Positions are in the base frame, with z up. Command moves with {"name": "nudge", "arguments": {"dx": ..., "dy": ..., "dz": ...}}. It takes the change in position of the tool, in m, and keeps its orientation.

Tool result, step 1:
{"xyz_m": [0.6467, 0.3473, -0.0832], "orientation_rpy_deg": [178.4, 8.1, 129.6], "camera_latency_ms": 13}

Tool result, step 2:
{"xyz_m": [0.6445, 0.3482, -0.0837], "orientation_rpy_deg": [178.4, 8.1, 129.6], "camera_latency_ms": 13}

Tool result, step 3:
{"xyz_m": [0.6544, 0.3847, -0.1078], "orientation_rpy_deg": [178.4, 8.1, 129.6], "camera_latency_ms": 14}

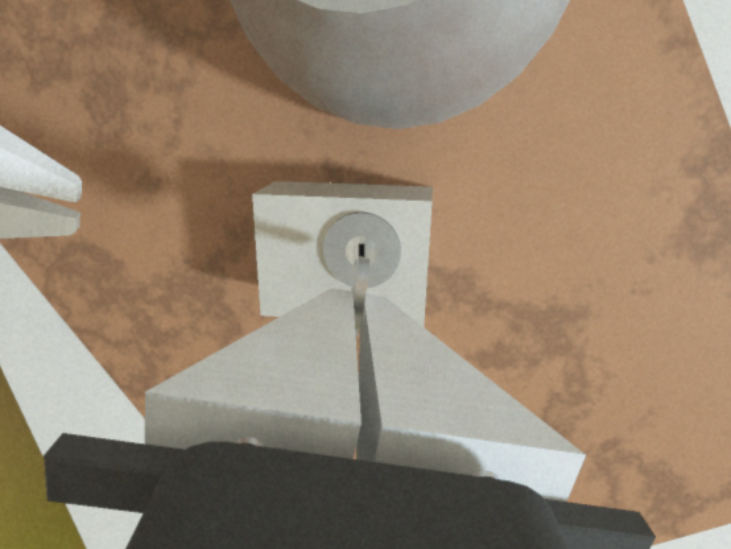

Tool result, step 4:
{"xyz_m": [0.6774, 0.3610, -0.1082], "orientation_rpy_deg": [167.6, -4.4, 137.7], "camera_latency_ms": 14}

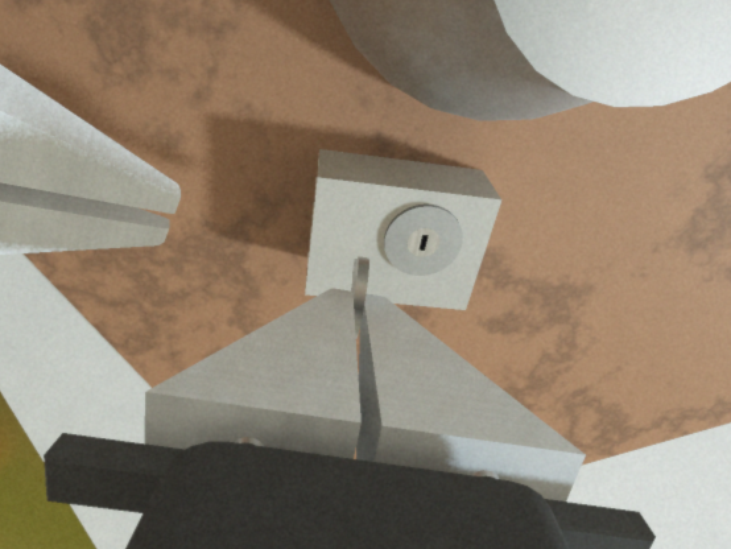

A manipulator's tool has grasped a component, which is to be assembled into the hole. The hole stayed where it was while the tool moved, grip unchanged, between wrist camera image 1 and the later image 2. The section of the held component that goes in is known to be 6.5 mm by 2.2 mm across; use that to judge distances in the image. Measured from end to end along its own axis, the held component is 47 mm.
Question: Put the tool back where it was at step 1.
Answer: {"name": "nudge", "arguments": {"dx": -0.0307, "dy": -0.0137, "dz": 0.0250}}
